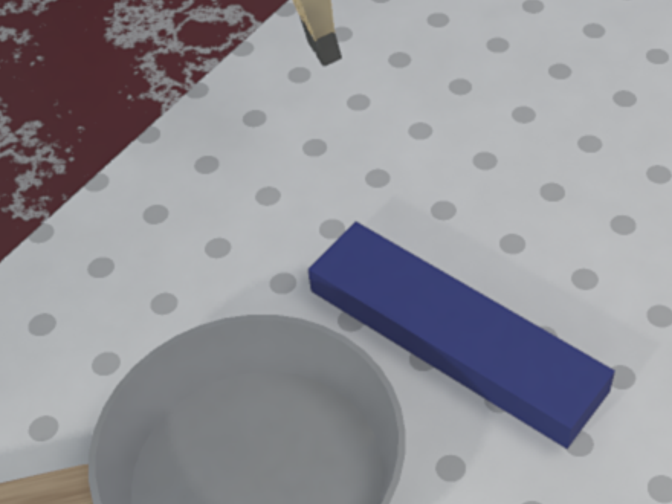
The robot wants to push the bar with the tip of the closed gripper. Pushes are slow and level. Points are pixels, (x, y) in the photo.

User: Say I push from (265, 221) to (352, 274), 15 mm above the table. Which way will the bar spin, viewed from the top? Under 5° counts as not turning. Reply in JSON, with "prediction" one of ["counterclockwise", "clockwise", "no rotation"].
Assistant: {"prediction": "no rotation"}
